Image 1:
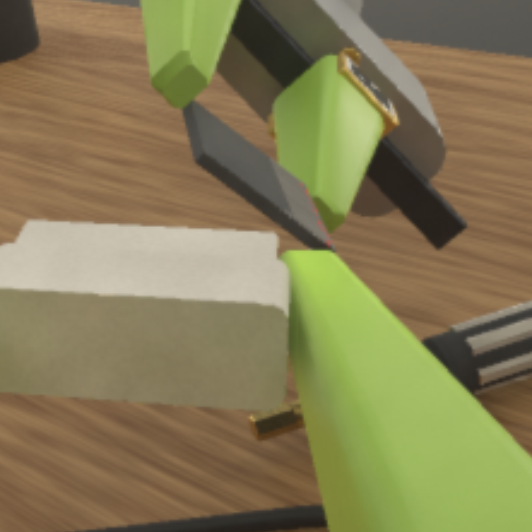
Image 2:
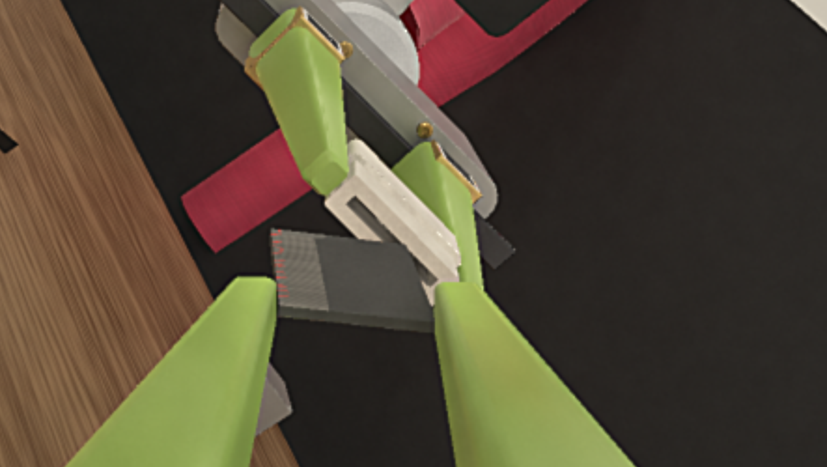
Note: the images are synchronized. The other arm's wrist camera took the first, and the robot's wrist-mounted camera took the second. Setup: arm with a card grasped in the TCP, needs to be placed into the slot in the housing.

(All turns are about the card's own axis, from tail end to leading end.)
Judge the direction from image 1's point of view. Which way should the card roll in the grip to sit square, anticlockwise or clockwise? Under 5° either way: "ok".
Clockwise
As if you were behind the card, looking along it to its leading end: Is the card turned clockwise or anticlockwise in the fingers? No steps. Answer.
Clockwise
